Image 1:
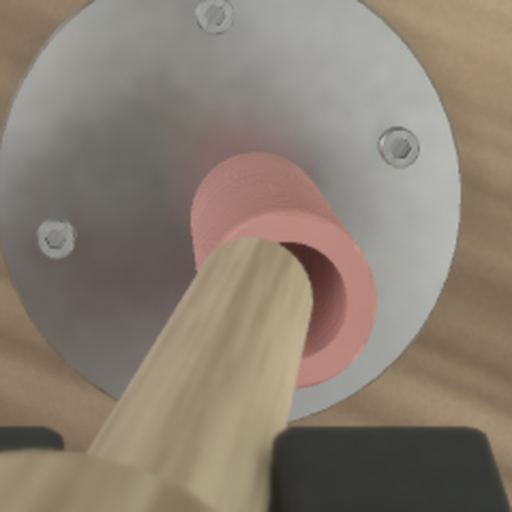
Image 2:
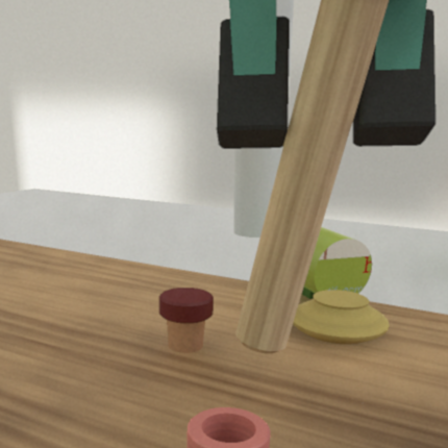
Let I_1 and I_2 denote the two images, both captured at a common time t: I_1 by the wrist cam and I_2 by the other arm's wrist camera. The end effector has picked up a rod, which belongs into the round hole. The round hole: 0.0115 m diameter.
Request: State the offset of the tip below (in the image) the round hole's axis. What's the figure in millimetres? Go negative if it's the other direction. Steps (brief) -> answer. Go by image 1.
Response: Tip at (255, 292), round hole at (288, 300)
Gap along the axis ≈ 22.3 mm
Pushed straight in, it lands at (237, 232)
Its miss has a component of 67.4 px up in the image
Scale that way ≈ 10.23 px/mm
Offset = 67.4 / 10.23 = 6.6 mm
Final answer: -6.6
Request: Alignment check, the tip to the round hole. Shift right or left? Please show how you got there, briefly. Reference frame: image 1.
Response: Tip at (255, 292), round hole at (288, 300)
Gap along the axis ≈ 22.3 mm
Pushed straight in, it lands at (237, 232)
Its miss has a component of 51.0 px left
Scale that way ≈ 10.1 px/mm
Offset = 51.0 / 10.1 = 5.0 mm
Final answer: Right
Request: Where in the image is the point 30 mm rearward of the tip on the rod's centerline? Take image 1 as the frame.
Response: (199, 428)
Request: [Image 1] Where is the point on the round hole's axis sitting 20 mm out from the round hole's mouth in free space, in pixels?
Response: (314, 366)
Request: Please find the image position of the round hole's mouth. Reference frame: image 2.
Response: (228, 427)
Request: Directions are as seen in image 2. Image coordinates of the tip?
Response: (259, 344)
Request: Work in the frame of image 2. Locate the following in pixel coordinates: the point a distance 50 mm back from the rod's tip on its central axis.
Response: (341, 46)
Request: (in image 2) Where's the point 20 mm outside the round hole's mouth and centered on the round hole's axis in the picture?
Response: (232, 340)
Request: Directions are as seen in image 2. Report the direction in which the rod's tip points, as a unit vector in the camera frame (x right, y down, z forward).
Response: [-0.19, 0.91, 0.38]
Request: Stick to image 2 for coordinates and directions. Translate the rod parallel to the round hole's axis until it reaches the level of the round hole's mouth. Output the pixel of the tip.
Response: (252, 447)
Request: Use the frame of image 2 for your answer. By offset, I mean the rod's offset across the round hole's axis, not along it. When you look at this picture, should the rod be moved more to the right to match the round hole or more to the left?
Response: left
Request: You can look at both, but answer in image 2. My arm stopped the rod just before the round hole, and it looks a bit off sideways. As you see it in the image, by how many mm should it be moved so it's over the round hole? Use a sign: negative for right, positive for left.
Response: +5.0 mm
